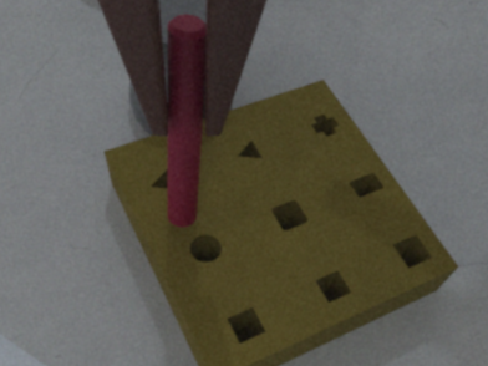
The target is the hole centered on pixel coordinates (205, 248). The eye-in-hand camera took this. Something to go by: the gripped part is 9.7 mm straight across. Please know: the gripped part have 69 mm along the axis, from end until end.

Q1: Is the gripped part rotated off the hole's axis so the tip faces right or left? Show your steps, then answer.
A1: Tip at [182, 218]
50 mm back along its center line: [186, 91]
If it were straight, that would be at [176, 113]
The difference has a component of 9.9 px right
At about 3.91 px/mm, that's 9.9 / 3.91 = 2.5 mm
Its rear end leans asin(2.5 / 50) = 3° that way, so its tip points left
Final answer: left
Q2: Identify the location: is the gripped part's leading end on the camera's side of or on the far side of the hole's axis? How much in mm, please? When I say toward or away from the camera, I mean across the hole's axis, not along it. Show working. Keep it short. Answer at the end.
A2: Tip at [182, 218], hole at [205, 248]
Gap along the axis ≈ 2.4 mm
Pushed straight in, it lands at [182, 222]
Its miss has a component of 26.3 px away from the camera
Scale that way ≈ 2.58 px/mm
Offset = 26.3 / 2.58 = 10.2 mm
Final answer: far side, 10.2 mm
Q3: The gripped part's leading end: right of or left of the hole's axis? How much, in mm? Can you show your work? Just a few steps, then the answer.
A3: Tip at [182, 218], hole at [205, 248]
Gap along the axis ≈ 2.4 mm
Pushed straight in, it lands at [182, 222]
Its miss has a component of 23.1 px left
Scale that way ≈ 2.99 px/mm
Offset = 23.1 / 2.99 = 7.7 mm
Final answer: left, 7.7 mm
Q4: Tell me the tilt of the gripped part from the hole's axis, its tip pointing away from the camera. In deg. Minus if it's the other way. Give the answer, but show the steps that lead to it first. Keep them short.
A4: If it were straight, the gripped part would be seen about 32° from end-on
It's seen about 41° from end-on
Its rear end leans 41 - 32 = 9° away from the camera, so its tip points towards the camera
Final answer: -9
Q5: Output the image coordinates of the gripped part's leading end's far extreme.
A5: [181, 210]
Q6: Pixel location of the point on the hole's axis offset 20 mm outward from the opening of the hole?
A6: [206, 216]
